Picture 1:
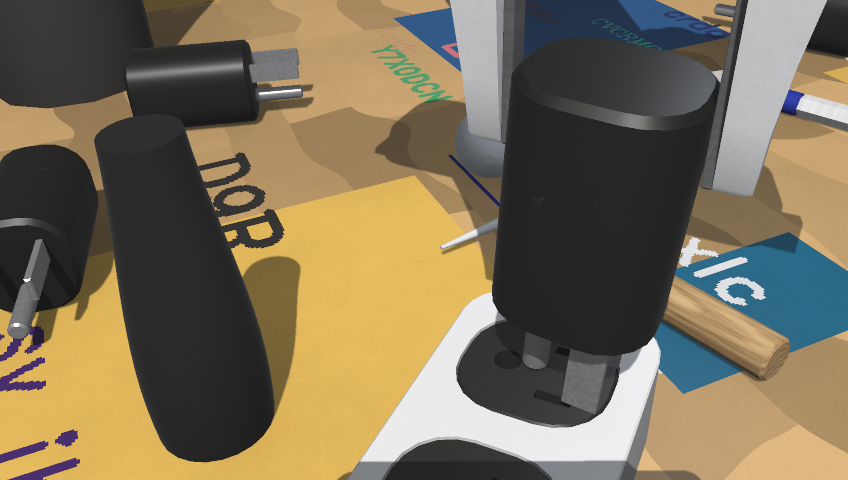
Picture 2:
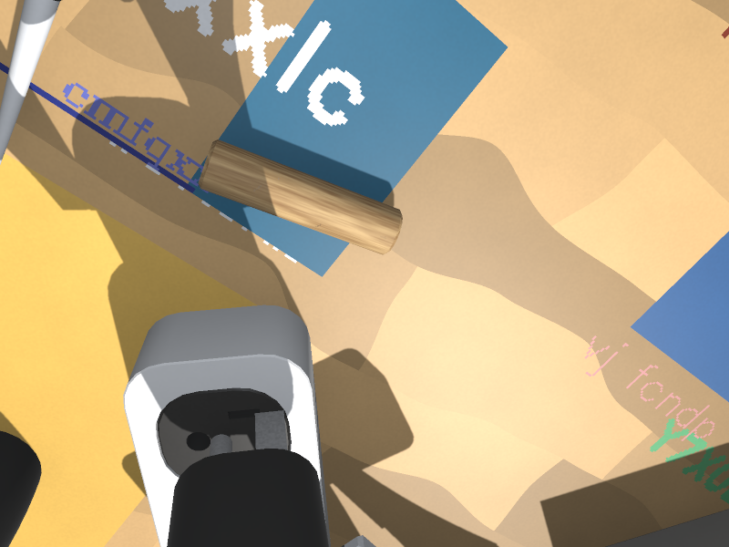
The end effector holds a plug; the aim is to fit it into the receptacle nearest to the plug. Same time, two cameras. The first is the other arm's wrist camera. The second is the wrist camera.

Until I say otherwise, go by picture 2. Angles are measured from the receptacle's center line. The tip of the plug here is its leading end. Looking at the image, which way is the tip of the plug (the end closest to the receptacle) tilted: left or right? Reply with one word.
left
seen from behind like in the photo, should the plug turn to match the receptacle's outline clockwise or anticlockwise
anticlockwise
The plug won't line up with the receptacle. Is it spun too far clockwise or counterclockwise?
It's spun 3° too far clockwise.
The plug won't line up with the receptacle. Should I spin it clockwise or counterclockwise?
Spin it 3° counterclockwise.
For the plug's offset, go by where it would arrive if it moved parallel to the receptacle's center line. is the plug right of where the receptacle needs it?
yes
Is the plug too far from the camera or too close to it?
Too close to the camera, by 1.2 mm.
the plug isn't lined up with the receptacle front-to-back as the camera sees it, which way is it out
forward, toward the camera
